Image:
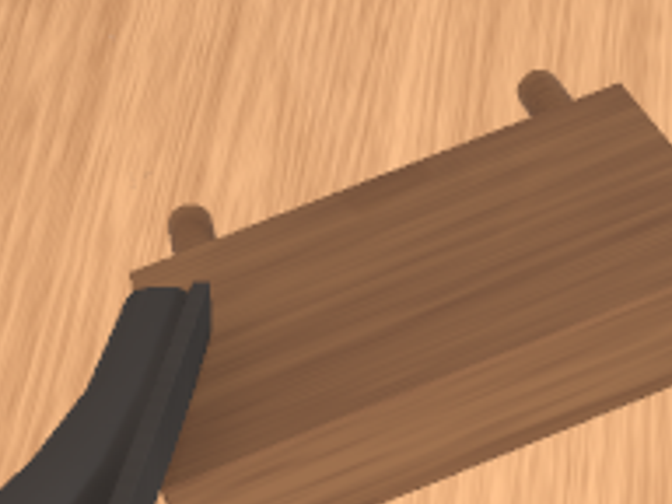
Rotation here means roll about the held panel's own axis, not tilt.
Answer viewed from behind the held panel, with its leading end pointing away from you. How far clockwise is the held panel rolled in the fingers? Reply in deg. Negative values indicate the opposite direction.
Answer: -17.9

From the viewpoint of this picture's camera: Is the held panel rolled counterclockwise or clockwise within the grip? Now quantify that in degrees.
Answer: counterclockwise, 17.9°

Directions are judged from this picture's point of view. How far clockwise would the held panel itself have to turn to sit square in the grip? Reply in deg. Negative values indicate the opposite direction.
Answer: 17.9

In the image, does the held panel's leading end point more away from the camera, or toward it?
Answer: away
